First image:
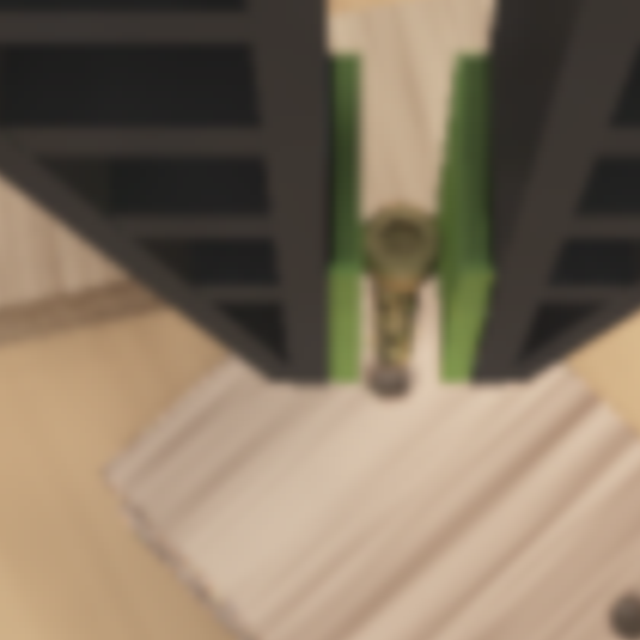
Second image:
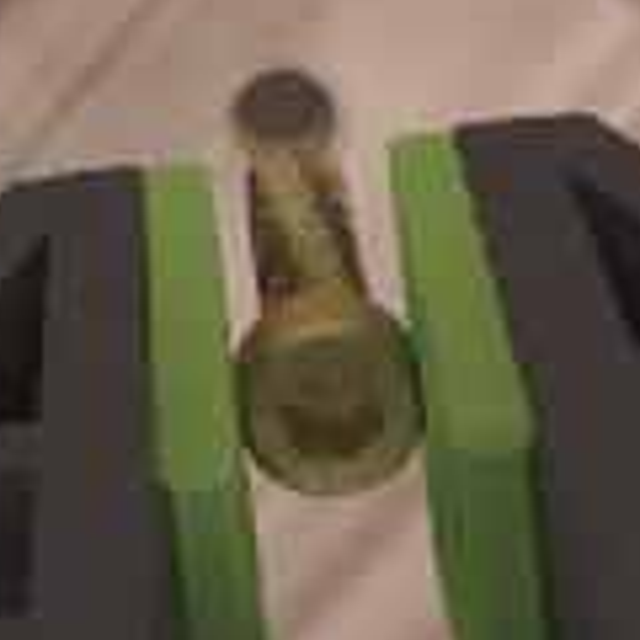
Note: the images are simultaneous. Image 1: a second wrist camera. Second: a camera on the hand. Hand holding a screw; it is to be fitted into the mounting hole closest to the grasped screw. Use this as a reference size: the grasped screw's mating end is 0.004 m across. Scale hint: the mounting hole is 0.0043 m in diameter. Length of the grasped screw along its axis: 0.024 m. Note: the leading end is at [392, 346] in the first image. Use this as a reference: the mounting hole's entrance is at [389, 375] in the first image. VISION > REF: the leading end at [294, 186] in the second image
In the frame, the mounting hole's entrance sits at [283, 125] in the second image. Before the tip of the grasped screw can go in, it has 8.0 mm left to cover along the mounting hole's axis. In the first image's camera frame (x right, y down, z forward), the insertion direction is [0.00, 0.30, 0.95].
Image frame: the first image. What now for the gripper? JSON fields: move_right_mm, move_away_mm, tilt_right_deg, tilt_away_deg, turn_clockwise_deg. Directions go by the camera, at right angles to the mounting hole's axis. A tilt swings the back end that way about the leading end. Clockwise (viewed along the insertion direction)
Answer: {"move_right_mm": -0.1, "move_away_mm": 0.0, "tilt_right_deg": 0, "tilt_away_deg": 0, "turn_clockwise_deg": 0}
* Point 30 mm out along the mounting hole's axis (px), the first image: [399, 249]
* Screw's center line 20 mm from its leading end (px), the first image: [399, 258]
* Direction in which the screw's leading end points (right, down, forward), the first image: [0.00, 0.30, 0.95]
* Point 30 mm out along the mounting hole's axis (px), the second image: [325, 393]
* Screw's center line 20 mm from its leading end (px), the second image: [324, 370]
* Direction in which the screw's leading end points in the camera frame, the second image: [0.03, -0.26, 0.97]
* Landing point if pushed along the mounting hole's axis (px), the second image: [285, 125]
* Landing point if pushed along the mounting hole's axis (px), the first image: [389, 375]
